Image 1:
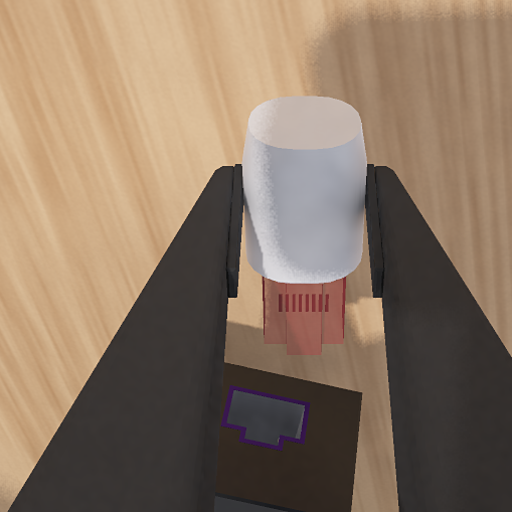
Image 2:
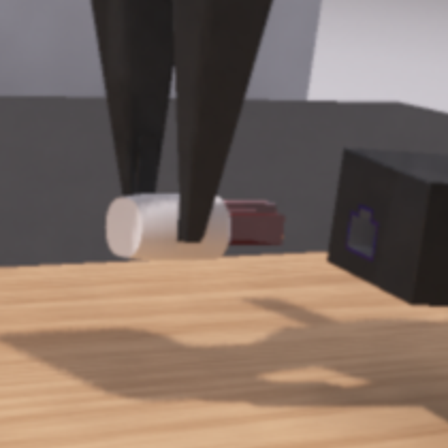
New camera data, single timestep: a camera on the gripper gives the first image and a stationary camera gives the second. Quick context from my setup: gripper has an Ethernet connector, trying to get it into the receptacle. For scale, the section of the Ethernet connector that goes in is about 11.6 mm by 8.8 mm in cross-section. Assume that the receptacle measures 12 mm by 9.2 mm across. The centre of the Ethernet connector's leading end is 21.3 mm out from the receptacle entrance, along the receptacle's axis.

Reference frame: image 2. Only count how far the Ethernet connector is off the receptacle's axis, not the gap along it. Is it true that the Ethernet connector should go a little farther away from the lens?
No

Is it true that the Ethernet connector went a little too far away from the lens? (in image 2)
Yes

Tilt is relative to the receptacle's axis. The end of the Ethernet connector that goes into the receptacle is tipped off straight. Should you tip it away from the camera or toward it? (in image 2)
toward

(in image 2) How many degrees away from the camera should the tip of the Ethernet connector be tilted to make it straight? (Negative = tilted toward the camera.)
-11°

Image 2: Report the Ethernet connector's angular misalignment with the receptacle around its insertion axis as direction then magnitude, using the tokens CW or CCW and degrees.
CCW 7

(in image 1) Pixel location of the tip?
[303, 329]

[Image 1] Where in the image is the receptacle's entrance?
[266, 414]

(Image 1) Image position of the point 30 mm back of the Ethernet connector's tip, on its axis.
[304, 164]

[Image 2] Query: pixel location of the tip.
[268, 227]

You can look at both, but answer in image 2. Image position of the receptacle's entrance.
[361, 235]

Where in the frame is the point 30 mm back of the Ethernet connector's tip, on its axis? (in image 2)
[150, 227]

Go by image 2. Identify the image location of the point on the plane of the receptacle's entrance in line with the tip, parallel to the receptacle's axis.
[357, 232]

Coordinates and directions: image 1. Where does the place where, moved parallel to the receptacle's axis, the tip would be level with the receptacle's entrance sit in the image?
[278, 418]

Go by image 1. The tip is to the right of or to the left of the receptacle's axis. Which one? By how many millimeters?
Right, 2.1 mm
